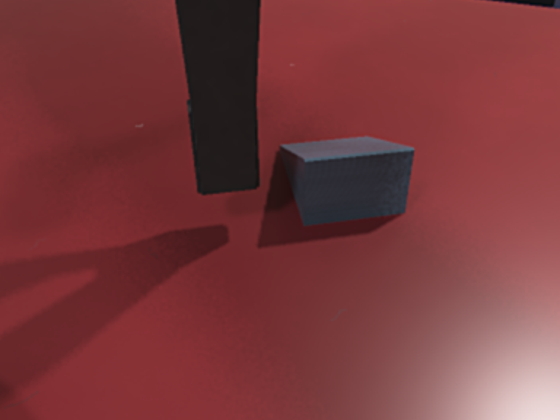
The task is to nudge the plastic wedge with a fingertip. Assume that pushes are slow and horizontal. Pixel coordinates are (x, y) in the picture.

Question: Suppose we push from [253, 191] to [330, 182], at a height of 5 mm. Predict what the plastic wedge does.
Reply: It slides along with almost no turn.
